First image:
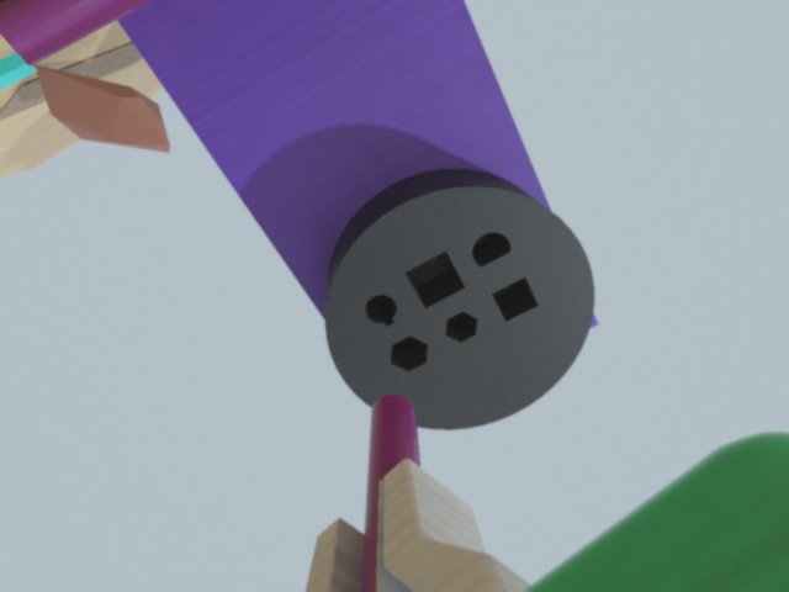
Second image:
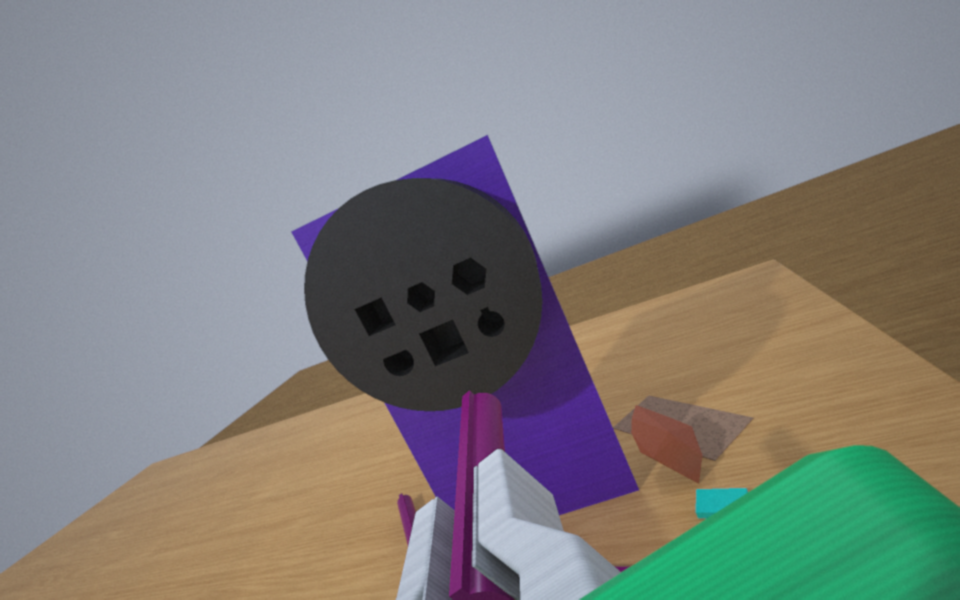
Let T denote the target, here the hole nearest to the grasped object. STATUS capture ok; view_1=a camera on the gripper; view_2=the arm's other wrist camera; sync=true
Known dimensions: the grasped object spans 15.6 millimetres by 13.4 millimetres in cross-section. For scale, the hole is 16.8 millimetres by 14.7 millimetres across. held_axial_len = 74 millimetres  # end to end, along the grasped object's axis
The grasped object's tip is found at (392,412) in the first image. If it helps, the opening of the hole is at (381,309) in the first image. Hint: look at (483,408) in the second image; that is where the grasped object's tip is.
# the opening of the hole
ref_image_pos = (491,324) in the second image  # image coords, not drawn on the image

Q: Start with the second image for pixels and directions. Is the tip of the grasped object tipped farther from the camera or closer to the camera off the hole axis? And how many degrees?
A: closer, 4 degrees
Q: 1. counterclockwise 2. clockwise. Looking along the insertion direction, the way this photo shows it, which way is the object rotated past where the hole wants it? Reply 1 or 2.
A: 1
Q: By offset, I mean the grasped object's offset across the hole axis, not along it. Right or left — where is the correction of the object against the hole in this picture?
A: Left
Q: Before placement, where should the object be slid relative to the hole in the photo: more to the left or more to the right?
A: It should be slid more to the left.
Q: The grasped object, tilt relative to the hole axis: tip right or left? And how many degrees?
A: left, 5 degrees
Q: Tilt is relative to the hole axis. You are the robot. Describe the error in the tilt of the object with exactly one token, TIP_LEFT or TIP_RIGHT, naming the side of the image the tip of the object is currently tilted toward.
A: TIP_LEFT
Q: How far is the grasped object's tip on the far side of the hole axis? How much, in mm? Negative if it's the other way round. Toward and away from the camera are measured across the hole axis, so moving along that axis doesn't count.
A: 4.8
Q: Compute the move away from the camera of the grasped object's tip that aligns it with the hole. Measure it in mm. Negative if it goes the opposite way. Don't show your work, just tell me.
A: -4.8
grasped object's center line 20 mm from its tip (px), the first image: (393,453)
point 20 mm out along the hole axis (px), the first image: (384,330)
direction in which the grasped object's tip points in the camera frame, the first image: [0.00, -0.34, 0.94]
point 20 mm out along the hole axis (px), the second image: (488,336)
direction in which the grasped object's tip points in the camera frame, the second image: [0.00, -0.34, 0.94]
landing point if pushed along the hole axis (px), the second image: (494,333)
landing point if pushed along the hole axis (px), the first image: (375,299)
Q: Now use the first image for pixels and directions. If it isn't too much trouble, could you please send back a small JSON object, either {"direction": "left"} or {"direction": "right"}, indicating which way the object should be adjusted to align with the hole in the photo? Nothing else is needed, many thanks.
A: {"direction": "right"}
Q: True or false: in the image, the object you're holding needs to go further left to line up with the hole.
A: False
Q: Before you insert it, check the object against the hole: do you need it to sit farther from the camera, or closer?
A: Farther
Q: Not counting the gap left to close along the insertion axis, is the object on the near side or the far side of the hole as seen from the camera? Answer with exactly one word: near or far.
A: near
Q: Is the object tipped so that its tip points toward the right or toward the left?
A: Its tip points toward the right.
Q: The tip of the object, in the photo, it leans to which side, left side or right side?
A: right
